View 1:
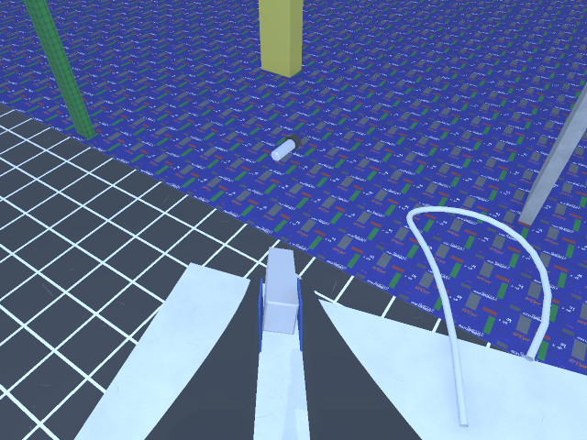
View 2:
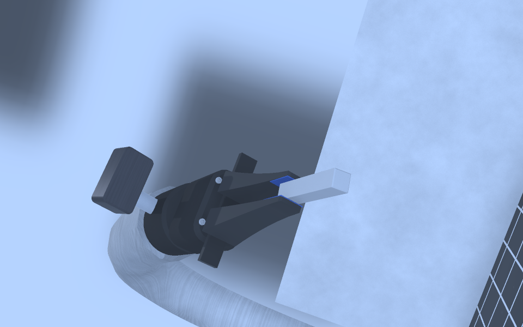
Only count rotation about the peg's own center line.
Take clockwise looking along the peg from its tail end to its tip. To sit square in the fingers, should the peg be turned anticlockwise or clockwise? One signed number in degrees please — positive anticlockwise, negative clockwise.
9
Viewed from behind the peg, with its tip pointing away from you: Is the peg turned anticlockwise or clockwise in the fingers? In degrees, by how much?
9 degrees clockwise
